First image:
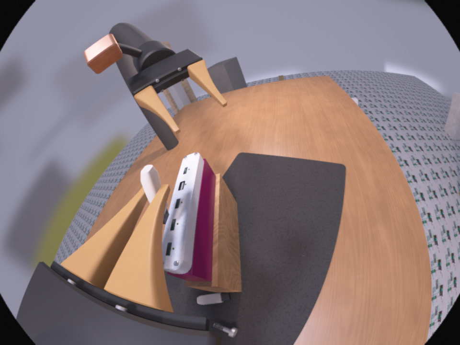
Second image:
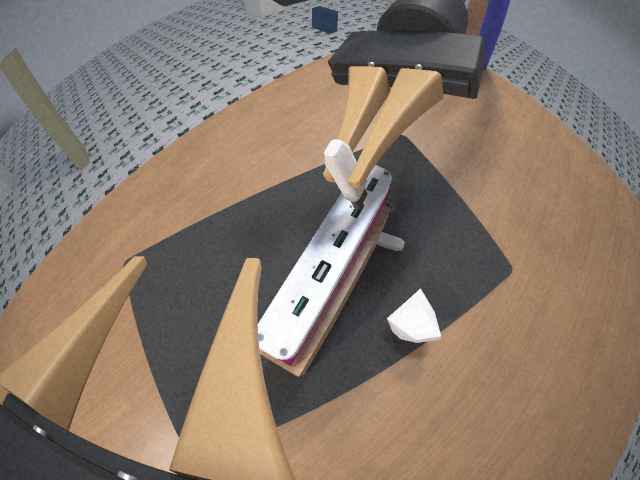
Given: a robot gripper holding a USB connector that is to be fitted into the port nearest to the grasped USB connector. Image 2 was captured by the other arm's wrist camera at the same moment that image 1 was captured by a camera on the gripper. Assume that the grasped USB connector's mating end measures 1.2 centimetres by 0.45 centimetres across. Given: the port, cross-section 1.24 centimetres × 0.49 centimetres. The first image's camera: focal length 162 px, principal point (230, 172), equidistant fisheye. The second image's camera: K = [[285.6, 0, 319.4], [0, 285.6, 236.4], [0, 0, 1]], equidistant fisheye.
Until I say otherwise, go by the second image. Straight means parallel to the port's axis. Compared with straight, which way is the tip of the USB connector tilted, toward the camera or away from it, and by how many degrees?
Away from the camera, 6°

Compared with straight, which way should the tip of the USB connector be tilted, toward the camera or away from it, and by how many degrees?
Toward the camera, 6°

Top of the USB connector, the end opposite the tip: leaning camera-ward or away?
Camera-ward

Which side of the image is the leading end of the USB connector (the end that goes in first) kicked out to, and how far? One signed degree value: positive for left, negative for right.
-21°

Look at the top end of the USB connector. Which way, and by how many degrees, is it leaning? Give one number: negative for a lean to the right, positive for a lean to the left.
+21°
